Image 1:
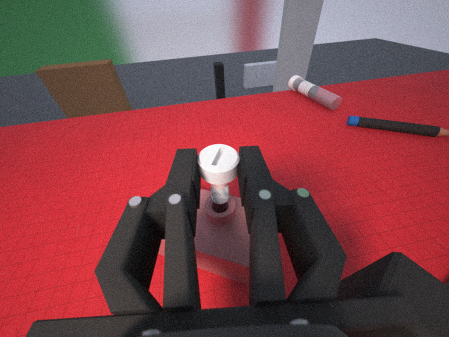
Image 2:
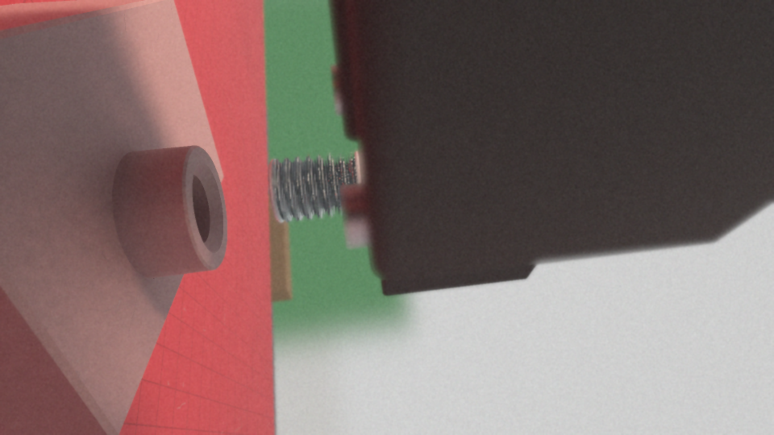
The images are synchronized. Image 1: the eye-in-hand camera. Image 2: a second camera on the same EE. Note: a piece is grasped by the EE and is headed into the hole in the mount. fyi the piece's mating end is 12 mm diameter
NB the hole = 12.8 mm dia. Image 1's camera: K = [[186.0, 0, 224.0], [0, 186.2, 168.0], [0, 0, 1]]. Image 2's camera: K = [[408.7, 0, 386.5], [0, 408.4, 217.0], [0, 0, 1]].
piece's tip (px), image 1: (220, 197)
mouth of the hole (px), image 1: (219, 204)
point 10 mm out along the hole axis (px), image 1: (218, 195)
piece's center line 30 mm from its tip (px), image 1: (218, 164)
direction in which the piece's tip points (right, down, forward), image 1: [0.01, 0.71, 0.70]
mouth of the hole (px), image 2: (209, 207)
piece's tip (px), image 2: (275, 191)
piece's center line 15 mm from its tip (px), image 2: (358, 182)
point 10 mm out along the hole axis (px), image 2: (264, 201)
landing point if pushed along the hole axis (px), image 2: (202, 199)
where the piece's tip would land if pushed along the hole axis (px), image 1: (221, 208)

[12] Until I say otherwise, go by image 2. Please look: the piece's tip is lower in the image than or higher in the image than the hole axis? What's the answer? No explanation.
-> higher

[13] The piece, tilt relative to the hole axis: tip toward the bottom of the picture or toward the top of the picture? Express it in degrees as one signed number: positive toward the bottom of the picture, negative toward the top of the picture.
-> -1

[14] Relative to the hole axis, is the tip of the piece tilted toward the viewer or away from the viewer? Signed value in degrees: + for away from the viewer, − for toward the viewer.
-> 3

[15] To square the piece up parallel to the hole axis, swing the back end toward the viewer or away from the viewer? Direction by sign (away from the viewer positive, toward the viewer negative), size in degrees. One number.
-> 3

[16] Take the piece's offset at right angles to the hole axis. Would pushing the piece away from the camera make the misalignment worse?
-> No
